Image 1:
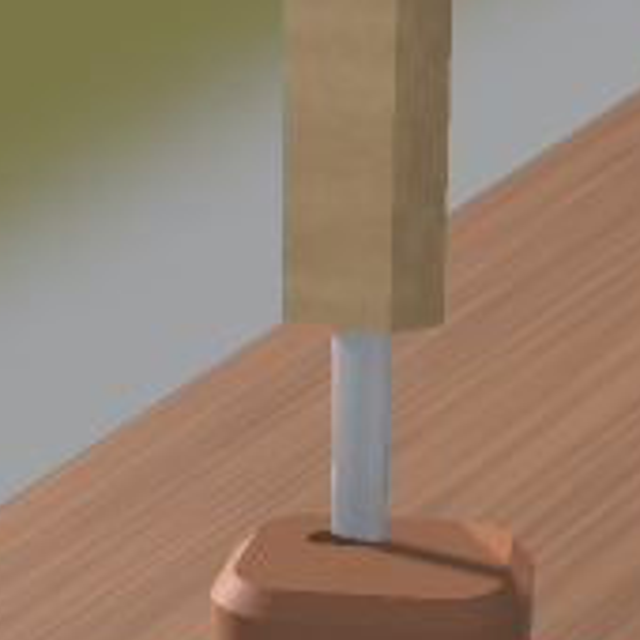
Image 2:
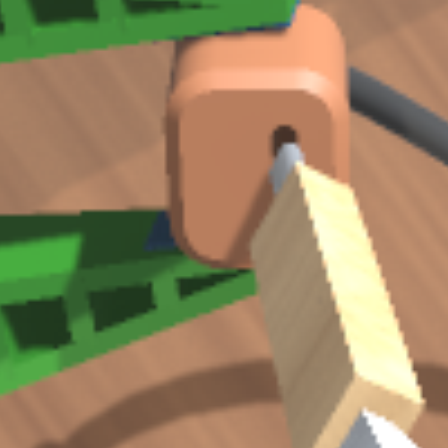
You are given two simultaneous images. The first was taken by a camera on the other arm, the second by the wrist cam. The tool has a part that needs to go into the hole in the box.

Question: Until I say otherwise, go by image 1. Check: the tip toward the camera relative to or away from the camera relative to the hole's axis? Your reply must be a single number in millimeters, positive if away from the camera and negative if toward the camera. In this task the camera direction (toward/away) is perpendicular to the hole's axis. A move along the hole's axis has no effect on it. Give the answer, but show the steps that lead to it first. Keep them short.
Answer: Image 1: tip at (358, 535), hole at (342, 538)
Image 2: tip at (284, 161), hole at (284, 149)
Let g be the gap along the axis, d the offset away from image 1's camera, and s the offset to the right in image 1
s ≈ 1.0 mm
In image 1 it looks 0.2 mm out along the axis: 0.94 g + 0.34 d = 0.2
In image 2 it looks 0.0 mm across the axis (right is positive): 0.98 d + 0.2 s = 0.0
Solving: g = 0.3 mm, d = -0.2 mm
Final answer: -0.2
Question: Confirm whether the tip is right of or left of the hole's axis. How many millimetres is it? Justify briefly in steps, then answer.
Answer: Tip at (358, 535), hole at (342, 538)
Gap along the axis ≈ 0.3 mm
Pushed straight in, it lands at (358, 539)
Its miss has a component of 16.0 px right
Scale that way ≈ 15.38 px/mm
Offset = 16.0 / 15.38 = 1.0 mm
Final answer: 1.0 mm right
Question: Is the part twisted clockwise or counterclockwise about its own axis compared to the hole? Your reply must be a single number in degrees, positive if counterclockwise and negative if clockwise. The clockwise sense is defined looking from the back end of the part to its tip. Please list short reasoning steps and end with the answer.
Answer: Across its tip, its midline runs from (334, 530) to (382, 540)
Matched to the hole, that would run from (328, 533) to (388, 536)
So it's rolled about 30° clockwise
Final answer: -30
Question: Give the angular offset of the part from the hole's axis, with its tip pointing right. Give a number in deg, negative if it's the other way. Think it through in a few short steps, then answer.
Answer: Tip at (358, 535)
30 mm back along its center line: (366, 58)
If it were straight, that would be at (358, 60)
The difference has a component of 8.4 px right
At about 16.63 px/mm, that's 8.4 / 16.63 = 0.5 mm
Its back end leans asin(0.5 / 30) = 1° that way, so its tip points left
Final answer: -1
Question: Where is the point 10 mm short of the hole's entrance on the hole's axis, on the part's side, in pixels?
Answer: (342, 389)
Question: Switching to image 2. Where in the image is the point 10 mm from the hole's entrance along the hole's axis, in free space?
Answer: (284, 188)
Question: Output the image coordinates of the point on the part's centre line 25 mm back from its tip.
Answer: (313, 266)
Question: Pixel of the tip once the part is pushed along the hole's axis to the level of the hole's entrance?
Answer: (284, 160)
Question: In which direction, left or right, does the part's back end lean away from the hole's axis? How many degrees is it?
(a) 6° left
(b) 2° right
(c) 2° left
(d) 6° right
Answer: d
